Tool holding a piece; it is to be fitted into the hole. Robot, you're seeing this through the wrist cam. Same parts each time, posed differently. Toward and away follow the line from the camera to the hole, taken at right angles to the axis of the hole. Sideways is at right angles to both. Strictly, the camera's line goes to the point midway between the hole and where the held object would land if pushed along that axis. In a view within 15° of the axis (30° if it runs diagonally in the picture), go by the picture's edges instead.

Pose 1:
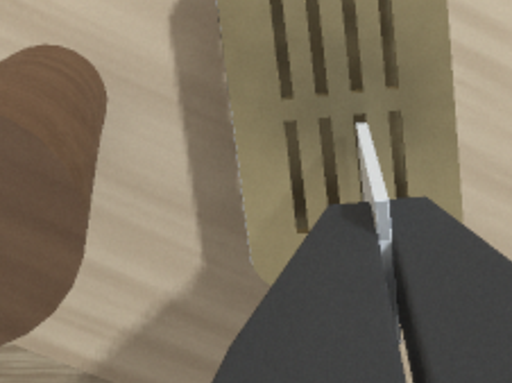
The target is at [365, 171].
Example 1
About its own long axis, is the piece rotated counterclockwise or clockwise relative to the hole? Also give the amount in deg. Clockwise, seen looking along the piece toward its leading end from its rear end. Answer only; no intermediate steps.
0°
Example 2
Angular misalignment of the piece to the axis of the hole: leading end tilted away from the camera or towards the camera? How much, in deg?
0°
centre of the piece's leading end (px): [367, 181]
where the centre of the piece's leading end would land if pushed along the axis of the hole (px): [365, 171]

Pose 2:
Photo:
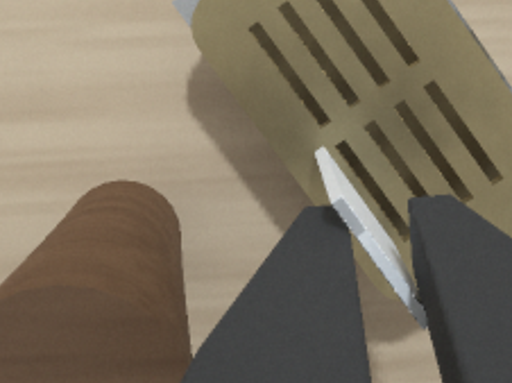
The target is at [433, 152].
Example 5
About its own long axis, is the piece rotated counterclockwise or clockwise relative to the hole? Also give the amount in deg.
0°
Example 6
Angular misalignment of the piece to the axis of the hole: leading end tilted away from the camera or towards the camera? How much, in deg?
6° away
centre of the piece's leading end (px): [354, 198]
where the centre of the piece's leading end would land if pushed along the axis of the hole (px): [354, 195]

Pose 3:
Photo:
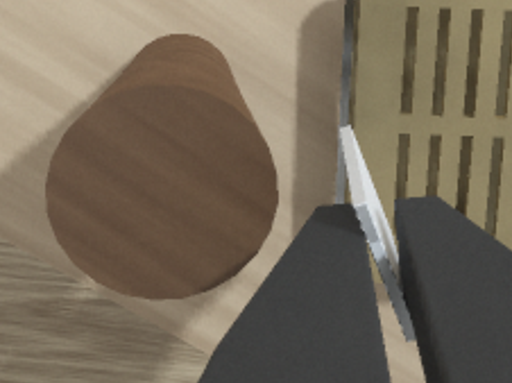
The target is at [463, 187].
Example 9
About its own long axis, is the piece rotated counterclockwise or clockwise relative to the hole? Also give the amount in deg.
23° counterclockwise
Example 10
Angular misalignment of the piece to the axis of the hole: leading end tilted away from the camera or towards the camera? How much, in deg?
0°
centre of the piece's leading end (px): [366, 181]
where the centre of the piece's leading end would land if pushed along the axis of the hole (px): [356, 140]

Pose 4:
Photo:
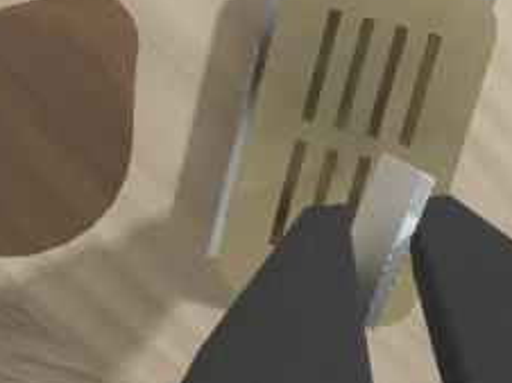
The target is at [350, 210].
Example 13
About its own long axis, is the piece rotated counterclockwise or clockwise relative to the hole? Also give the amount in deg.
10° clockwise
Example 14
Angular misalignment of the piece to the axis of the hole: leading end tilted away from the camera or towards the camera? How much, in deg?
15° away
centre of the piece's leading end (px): [363, 212]
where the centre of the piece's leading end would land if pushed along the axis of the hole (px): [358, 188]

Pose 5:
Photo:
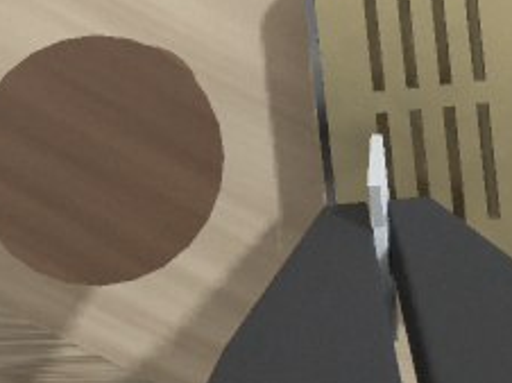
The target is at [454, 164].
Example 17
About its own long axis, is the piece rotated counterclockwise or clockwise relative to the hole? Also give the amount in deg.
0°
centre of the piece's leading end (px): [383, 195]
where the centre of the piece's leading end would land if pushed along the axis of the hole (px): [378, 180]

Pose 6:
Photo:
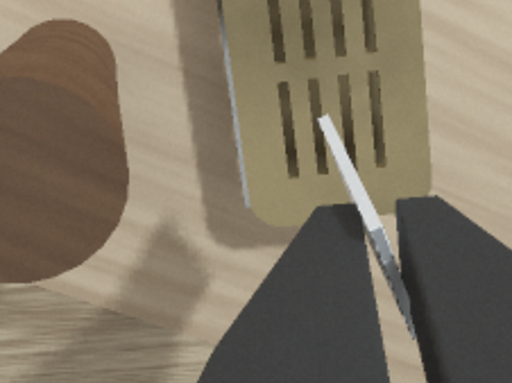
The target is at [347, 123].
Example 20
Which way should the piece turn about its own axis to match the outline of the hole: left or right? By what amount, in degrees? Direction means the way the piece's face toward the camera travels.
15° right
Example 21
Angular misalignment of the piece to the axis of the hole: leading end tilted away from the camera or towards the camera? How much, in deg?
9° towards
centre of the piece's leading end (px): [342, 165]
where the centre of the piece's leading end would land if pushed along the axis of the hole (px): [326, 109]

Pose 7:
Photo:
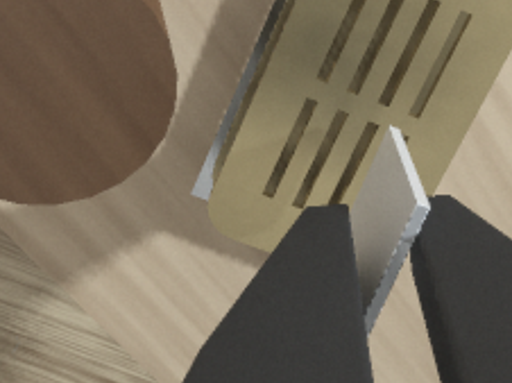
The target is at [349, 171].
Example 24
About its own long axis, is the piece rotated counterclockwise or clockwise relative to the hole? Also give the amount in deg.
1° counterclockwise
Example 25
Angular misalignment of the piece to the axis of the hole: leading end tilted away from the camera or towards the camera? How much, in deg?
6° away
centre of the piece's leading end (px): [369, 180]
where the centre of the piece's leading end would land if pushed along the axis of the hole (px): [362, 153]

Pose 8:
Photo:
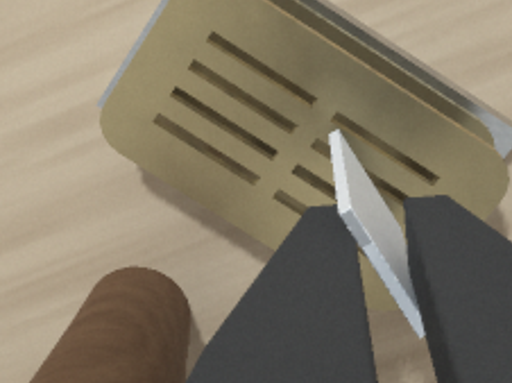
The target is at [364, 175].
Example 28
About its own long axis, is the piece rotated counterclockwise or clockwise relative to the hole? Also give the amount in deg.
25° clockwise
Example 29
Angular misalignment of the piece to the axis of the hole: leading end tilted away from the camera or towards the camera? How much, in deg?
4° away
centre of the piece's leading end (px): [365, 181]
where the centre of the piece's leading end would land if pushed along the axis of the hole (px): [364, 175]
